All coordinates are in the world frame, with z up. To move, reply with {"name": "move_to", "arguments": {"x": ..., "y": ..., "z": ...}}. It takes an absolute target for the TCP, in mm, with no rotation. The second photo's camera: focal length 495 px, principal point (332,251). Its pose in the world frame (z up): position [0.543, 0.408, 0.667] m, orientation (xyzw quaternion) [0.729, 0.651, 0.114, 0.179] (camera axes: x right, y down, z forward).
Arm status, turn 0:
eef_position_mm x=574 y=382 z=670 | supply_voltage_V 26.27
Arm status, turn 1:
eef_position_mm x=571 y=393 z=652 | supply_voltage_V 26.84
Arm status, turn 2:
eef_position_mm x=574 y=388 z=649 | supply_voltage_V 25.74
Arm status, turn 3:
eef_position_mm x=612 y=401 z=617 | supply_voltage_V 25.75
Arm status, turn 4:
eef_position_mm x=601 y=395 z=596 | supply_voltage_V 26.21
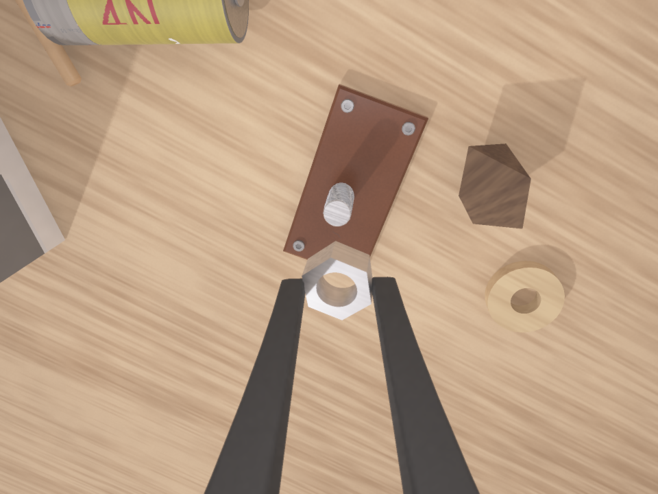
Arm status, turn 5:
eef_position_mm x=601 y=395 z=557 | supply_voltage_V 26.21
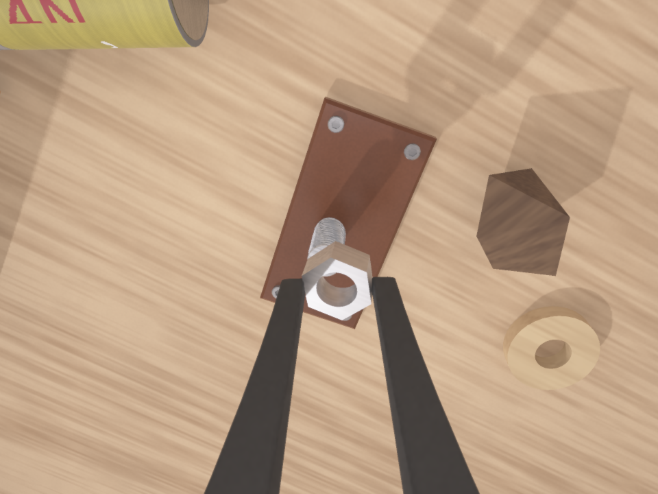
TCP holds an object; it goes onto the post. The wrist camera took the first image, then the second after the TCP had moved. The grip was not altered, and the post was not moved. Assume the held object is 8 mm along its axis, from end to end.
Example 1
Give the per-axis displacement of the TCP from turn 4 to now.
x=0 y=0 z=-39

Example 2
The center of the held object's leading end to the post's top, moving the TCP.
{"name": "move_to", "arguments": {"x": 601, "y": 390, "z": 550}}
